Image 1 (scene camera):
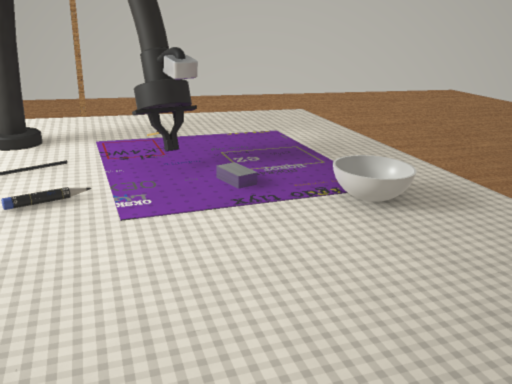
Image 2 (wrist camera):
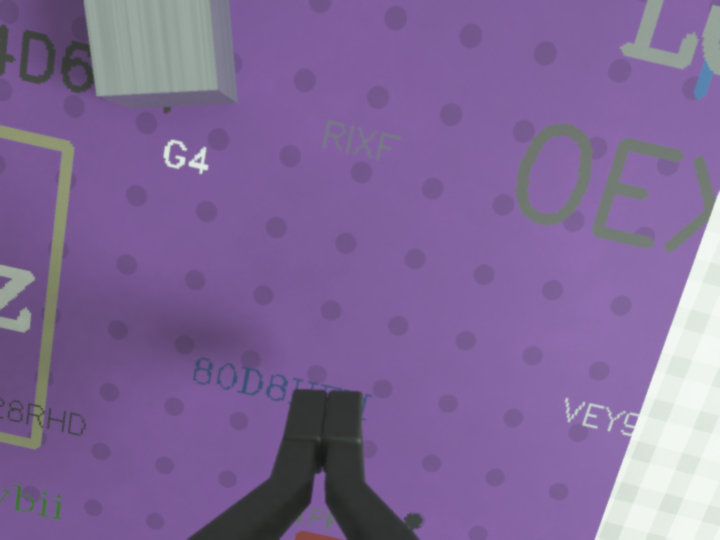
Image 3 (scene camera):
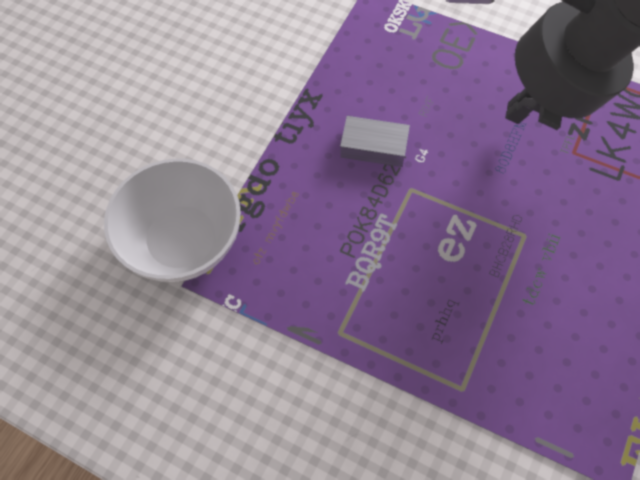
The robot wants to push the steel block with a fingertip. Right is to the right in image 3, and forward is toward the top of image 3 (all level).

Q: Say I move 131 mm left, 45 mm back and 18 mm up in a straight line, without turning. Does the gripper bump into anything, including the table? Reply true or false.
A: false
